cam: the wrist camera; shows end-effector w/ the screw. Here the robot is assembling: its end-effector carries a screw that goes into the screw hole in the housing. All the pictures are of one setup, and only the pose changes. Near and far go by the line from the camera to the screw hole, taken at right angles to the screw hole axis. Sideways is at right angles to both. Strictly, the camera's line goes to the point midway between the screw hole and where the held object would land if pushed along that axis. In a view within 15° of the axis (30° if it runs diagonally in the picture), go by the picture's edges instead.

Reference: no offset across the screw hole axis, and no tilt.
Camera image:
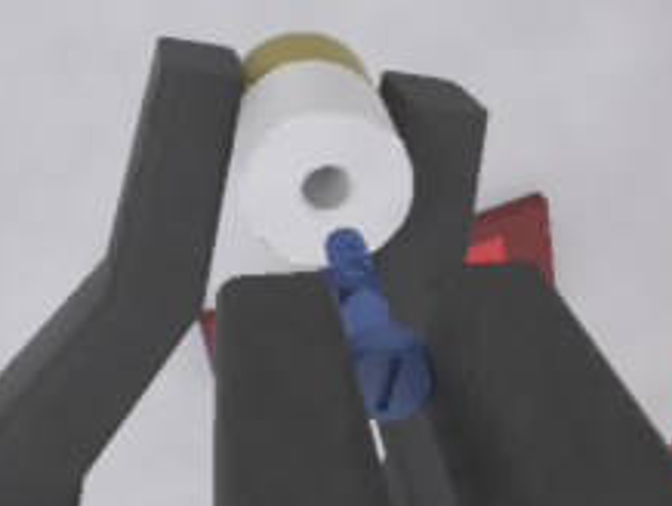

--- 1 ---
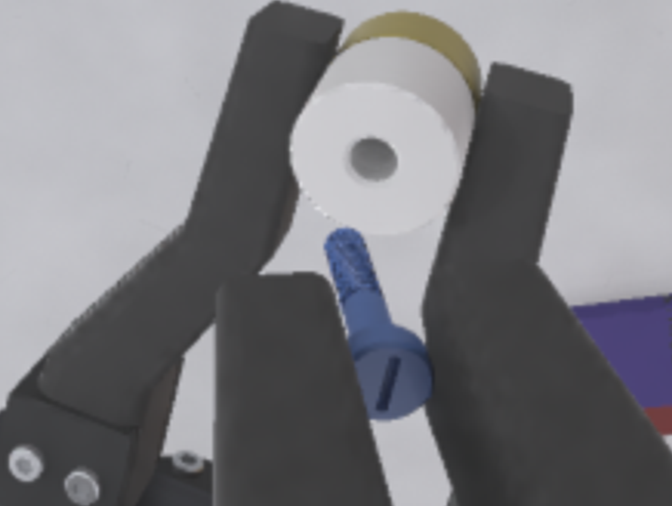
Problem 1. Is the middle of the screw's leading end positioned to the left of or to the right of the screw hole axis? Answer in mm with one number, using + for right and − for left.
0.5

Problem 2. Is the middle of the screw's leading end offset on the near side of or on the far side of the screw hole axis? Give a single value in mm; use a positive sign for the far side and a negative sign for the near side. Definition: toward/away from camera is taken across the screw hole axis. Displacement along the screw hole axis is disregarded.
1.3

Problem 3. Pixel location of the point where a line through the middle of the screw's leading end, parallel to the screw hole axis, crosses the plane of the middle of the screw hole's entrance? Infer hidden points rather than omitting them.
[373, 173]

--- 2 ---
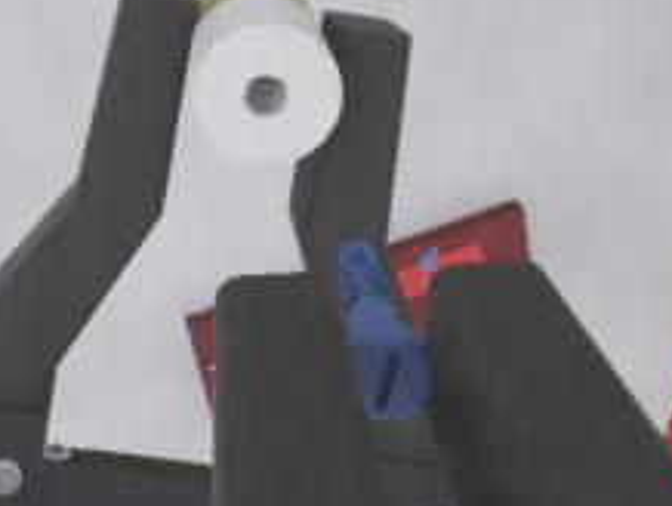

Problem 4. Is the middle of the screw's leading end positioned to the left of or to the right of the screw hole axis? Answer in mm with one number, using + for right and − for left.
4.0

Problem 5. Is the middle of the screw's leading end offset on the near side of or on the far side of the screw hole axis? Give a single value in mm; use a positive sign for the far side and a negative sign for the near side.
6.3

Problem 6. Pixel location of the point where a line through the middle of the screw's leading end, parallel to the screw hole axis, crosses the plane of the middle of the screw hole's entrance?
[313, 134]

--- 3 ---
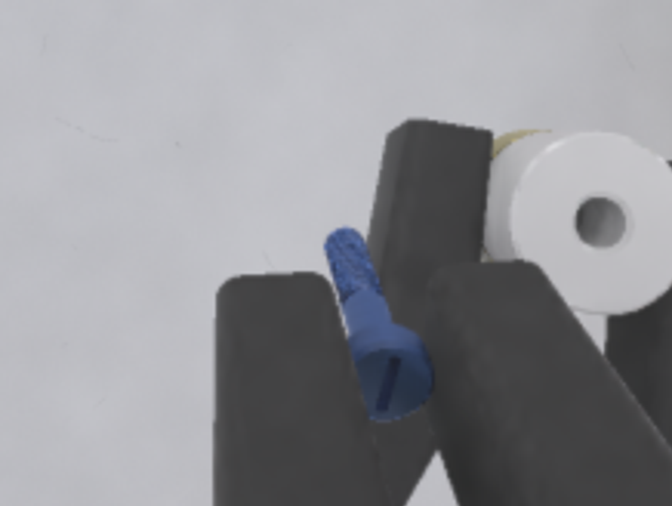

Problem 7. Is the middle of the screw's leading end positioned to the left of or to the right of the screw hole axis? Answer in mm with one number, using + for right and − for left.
-26.6

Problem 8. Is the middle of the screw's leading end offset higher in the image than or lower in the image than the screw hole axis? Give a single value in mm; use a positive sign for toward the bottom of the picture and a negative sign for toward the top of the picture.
1.5

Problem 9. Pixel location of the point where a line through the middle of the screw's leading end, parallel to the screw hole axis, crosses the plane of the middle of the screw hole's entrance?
[336, 238]

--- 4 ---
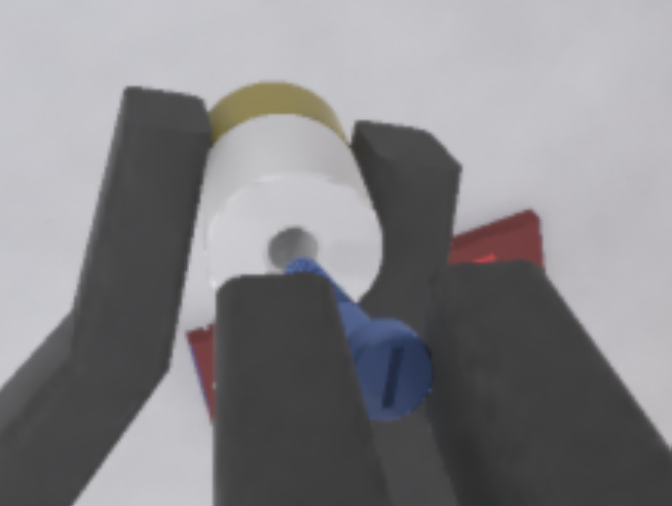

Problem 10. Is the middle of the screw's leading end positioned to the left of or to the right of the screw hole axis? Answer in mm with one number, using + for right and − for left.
0.3

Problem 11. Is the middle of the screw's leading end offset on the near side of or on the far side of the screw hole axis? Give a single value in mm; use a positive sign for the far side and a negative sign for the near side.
-1.3

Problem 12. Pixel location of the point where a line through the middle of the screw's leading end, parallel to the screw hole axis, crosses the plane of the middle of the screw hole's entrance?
[293, 242]

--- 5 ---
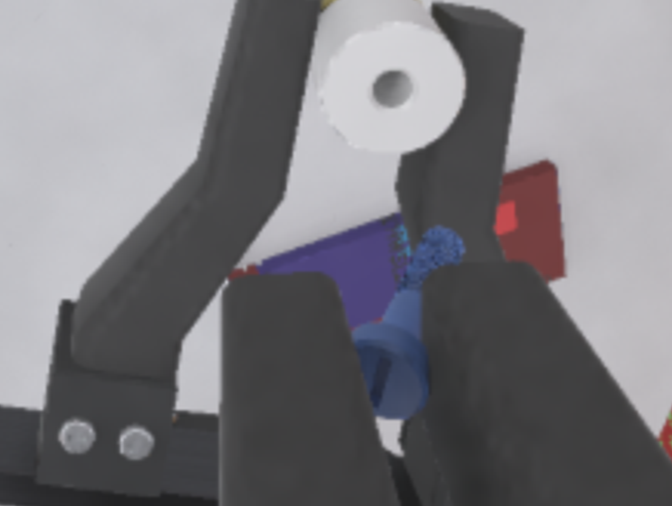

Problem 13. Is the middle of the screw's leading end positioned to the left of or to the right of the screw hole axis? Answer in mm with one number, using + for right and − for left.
-2.4

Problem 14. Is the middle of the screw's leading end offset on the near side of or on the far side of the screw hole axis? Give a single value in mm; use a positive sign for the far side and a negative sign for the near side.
-2.9

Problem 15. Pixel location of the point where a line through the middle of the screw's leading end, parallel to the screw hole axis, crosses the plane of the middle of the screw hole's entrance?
[366, 80]

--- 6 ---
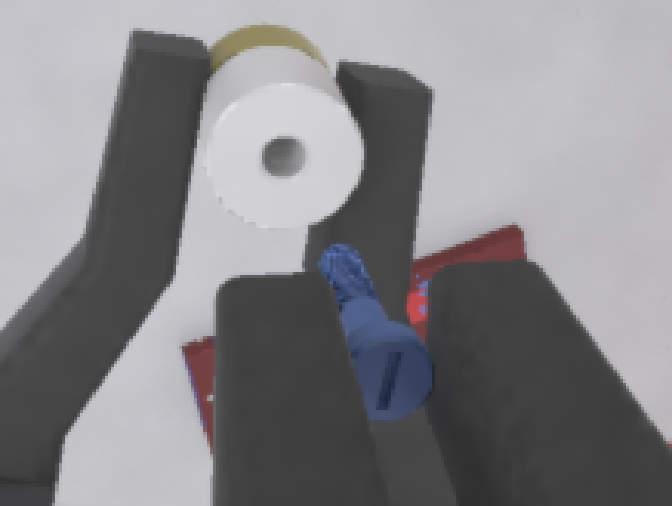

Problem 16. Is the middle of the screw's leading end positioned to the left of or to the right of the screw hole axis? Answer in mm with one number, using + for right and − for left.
2.0

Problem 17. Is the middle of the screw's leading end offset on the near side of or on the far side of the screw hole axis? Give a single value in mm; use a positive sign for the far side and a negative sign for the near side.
1.5

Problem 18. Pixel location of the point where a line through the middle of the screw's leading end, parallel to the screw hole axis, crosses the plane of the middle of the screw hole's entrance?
[305, 165]

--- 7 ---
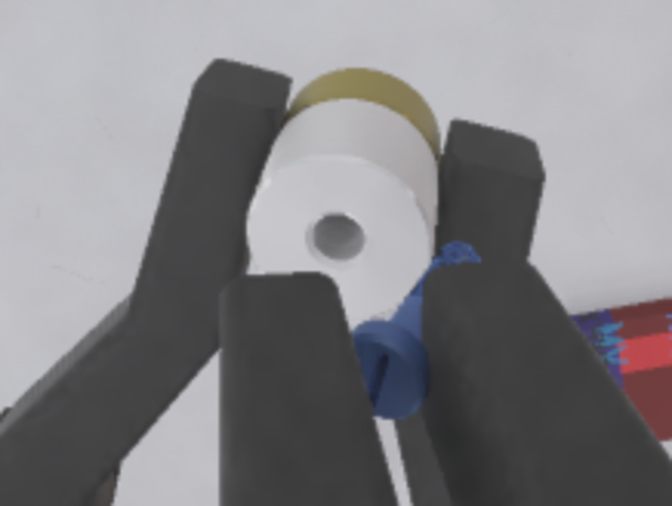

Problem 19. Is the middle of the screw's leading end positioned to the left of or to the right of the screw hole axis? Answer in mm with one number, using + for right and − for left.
11.6

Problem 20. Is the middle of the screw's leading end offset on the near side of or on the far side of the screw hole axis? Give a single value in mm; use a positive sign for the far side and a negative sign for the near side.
-1.2

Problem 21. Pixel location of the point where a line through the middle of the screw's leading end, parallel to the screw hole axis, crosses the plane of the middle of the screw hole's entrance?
[461, 250]
